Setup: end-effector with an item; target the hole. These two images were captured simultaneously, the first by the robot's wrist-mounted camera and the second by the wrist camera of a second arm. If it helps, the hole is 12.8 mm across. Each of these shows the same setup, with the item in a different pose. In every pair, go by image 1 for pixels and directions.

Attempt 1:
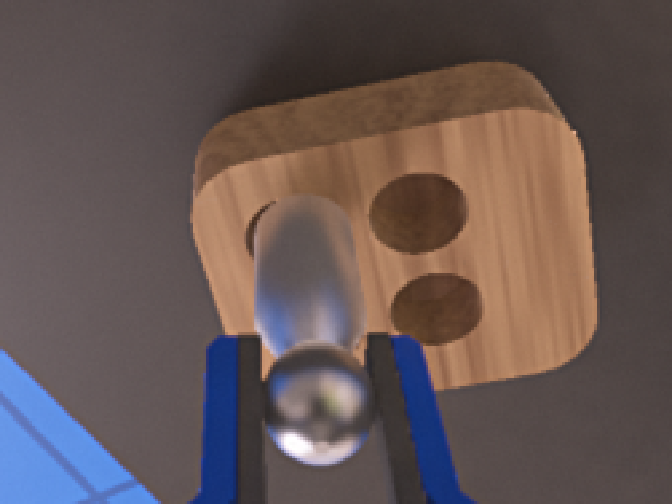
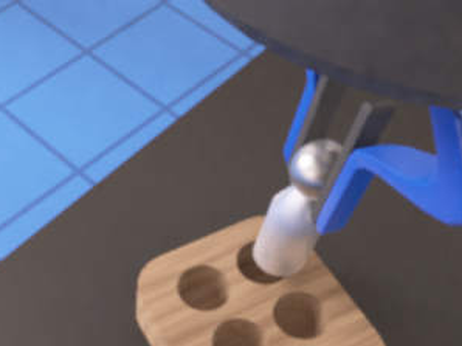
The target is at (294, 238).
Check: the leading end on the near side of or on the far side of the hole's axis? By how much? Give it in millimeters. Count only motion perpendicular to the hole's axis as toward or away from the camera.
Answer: 2.8 mm to the near side
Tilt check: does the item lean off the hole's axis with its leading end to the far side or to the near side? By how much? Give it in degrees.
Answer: 2° to the far side

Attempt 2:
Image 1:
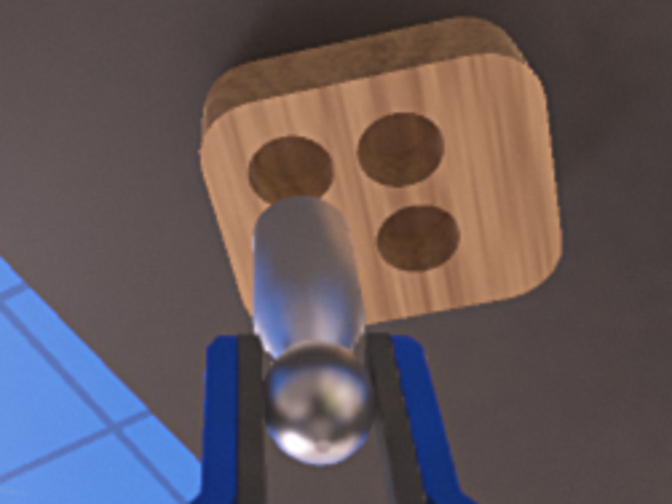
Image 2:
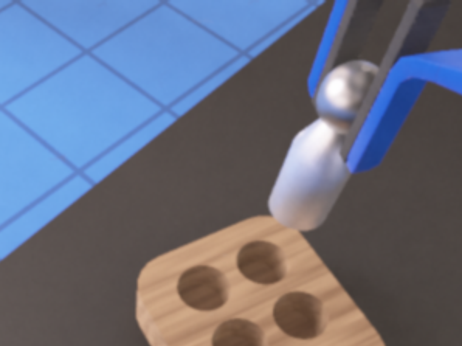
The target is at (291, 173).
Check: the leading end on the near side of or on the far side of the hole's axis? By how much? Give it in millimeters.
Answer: 3.0 mm to the near side
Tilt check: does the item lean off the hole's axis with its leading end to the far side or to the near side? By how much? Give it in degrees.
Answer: 3° to the far side

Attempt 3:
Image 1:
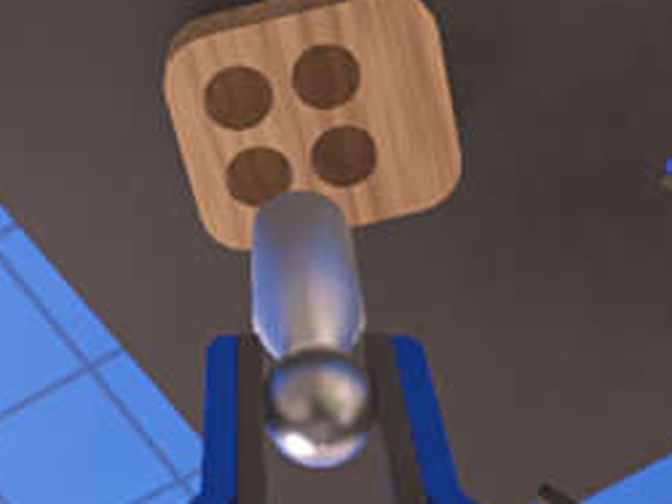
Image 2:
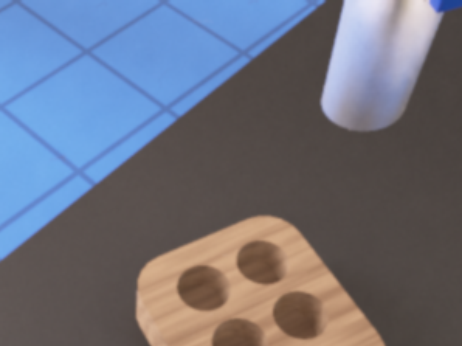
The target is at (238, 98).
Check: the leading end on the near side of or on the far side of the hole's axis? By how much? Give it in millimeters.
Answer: 1.4 mm to the near side
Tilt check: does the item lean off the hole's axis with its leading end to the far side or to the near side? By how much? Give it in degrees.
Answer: 6° to the near side

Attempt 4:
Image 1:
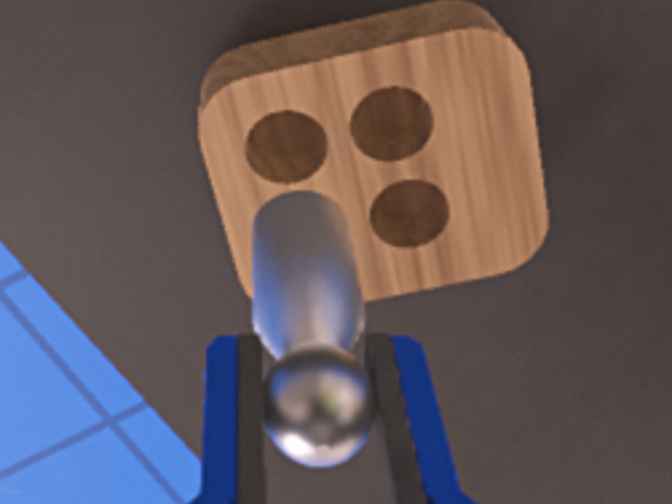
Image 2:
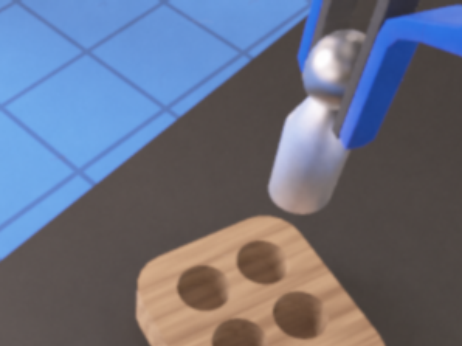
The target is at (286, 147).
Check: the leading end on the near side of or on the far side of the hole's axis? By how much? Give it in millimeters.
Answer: 1.9 mm to the near side
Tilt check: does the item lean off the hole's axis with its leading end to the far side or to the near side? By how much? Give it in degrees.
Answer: 3° to the near side

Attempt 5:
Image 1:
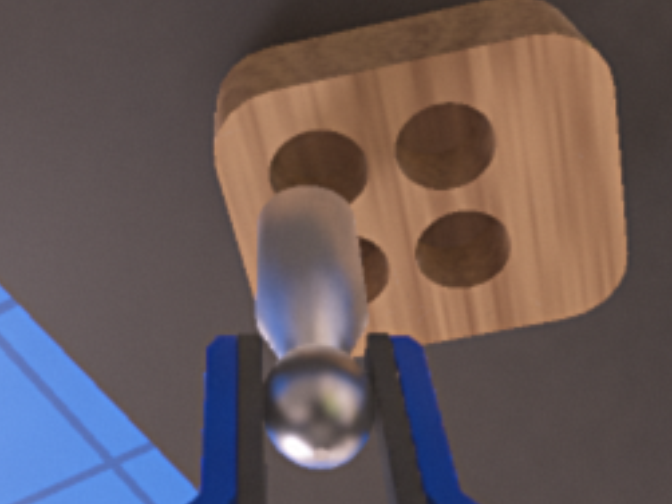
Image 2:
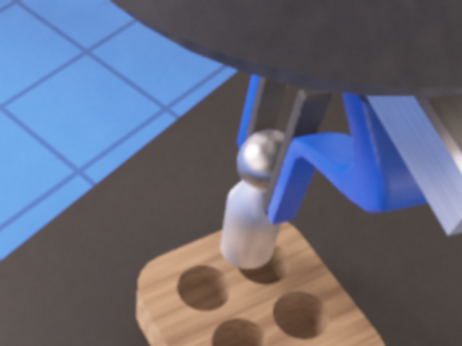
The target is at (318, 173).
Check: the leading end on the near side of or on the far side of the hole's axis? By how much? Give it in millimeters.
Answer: 4.1 mm to the far side
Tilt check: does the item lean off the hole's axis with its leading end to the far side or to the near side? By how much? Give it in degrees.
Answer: 3° to the near side
